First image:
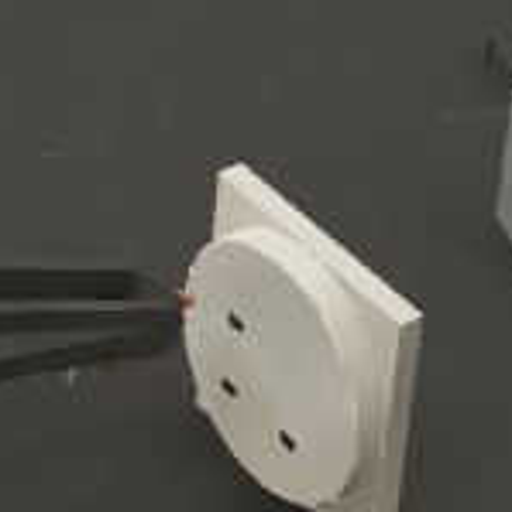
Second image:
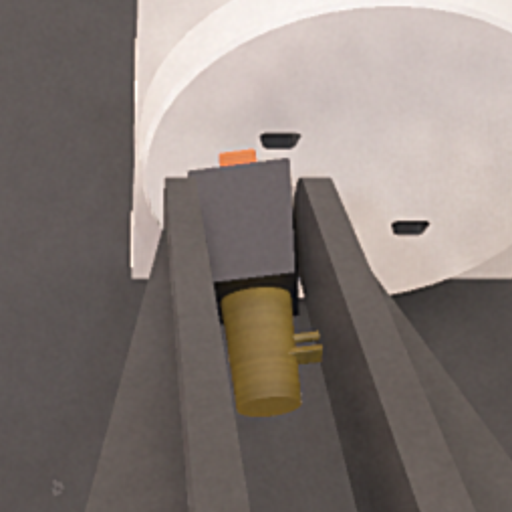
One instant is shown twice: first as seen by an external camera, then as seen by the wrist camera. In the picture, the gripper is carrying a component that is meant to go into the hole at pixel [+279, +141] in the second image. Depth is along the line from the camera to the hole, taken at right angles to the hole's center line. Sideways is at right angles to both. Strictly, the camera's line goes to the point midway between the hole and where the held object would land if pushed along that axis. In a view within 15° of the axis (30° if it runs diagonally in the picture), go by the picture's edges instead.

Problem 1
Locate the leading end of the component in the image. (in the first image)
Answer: (188, 298)
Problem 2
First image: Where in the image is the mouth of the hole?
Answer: (235, 323)
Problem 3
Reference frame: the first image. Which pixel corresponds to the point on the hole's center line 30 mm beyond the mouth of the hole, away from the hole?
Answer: (110, 381)
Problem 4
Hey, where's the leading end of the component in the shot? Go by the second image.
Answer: (237, 157)
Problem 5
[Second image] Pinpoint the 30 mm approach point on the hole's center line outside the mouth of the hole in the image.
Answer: (308, 358)
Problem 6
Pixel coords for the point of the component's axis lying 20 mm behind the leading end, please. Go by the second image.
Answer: (254, 289)
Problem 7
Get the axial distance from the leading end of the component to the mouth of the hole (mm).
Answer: 7
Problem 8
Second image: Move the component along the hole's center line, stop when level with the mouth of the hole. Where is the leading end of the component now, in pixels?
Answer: (232, 109)
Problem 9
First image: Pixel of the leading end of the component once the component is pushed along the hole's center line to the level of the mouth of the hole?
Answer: (218, 284)
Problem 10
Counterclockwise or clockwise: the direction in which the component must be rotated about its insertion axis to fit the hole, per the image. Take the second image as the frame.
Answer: clockwise
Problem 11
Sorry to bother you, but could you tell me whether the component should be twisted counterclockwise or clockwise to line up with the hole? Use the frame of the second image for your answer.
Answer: Clockwise
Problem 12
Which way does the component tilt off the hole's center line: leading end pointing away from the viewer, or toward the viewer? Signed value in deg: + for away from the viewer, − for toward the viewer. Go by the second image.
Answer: 7.2
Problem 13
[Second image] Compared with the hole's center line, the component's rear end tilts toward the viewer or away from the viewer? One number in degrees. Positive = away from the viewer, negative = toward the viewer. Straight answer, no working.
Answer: -7.2
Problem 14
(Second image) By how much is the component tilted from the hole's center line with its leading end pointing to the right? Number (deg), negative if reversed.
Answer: -1.1
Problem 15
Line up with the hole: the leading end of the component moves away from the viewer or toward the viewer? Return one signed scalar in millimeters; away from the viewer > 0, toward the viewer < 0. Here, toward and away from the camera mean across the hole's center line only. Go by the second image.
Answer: 6
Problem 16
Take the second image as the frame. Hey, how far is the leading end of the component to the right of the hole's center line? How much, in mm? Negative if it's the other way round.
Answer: -5
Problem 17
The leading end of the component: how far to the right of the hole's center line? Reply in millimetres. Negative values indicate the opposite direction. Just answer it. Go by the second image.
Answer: -5
